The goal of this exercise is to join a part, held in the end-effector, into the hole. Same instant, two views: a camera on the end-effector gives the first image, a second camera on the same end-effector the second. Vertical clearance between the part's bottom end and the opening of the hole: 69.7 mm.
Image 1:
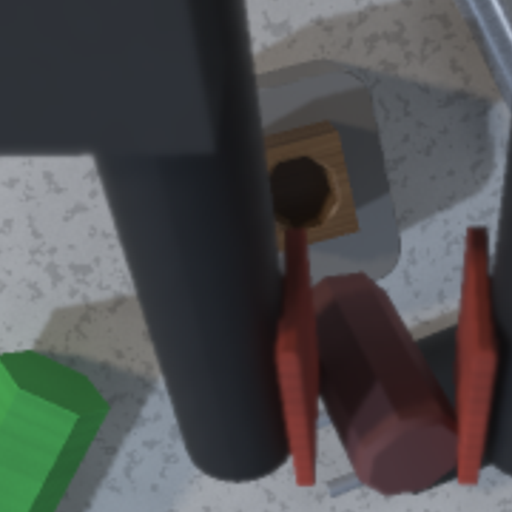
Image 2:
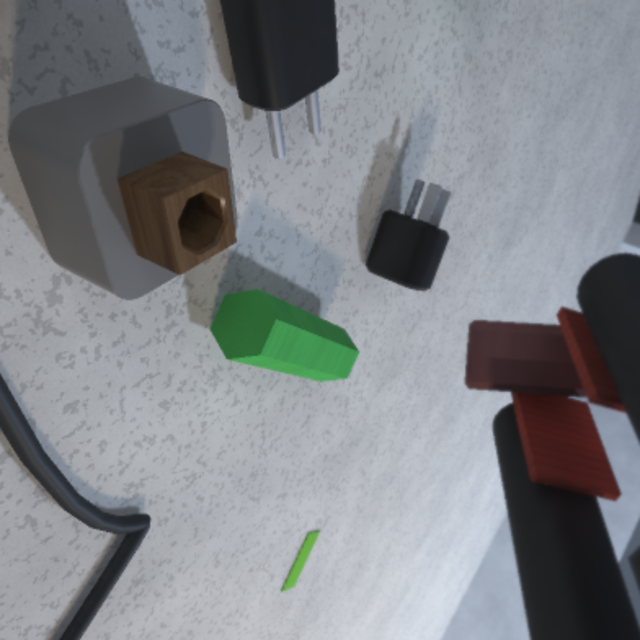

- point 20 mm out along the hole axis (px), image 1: (314, 220)
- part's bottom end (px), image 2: (466, 354)
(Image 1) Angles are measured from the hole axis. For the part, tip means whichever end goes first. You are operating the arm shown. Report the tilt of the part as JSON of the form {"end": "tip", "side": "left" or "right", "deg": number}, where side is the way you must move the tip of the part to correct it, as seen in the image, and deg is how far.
{"end": "tip", "side": "right", "deg": 11}
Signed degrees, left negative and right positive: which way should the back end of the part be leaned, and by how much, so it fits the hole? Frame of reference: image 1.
-11°
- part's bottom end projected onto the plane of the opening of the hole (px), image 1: (281, 194)
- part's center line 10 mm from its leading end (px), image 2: (518, 357)
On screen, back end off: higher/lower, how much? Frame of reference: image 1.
Lower, 21°
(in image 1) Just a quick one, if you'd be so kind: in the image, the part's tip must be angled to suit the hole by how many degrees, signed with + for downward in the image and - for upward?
+21°
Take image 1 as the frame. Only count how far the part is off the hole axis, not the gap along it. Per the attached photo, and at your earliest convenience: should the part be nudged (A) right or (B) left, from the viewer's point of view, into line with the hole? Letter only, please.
A
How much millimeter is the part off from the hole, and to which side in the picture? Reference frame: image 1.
3.6 mm to the left
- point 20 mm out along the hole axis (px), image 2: (271, 251)
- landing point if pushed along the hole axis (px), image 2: (202, 237)
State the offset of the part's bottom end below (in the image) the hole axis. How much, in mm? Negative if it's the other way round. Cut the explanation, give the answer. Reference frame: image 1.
-0.3
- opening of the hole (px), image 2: (203, 222)
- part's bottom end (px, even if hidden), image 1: (336, 309)
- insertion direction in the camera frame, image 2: [-0.85, -0.41, 0.33]
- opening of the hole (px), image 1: (300, 195)
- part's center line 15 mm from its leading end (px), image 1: (376, 386)
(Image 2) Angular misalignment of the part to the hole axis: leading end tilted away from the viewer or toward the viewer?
toward
